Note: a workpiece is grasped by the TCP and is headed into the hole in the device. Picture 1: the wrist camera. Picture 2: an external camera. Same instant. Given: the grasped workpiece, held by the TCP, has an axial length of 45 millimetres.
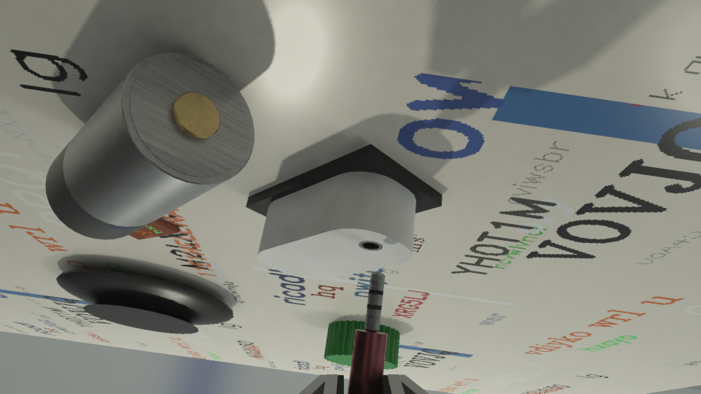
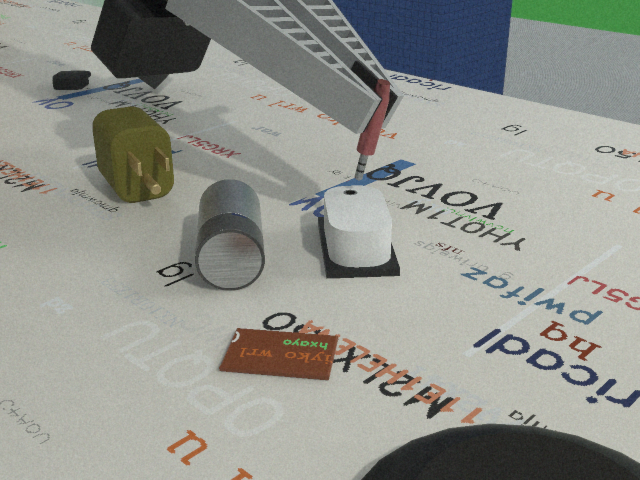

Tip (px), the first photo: (378, 272)
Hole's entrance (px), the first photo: (370, 245)
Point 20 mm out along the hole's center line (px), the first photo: (361, 327)
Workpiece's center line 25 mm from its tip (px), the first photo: (365, 380)
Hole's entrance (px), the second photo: (350, 192)
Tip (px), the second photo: (358, 178)
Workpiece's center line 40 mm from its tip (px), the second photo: (380, 94)
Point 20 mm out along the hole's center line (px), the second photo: (351, 148)
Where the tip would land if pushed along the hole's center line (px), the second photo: (357, 191)
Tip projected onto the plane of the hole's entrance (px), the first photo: (380, 249)
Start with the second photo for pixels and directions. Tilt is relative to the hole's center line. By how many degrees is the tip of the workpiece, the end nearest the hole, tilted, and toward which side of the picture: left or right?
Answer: 12° to the left
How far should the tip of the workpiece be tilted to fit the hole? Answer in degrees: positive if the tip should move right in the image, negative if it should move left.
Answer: +12°
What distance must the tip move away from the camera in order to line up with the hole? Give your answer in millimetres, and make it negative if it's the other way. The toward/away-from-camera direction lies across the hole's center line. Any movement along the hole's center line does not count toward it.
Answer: -0.8
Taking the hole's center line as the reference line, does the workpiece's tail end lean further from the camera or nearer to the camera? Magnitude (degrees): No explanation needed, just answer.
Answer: Nearer, 10°
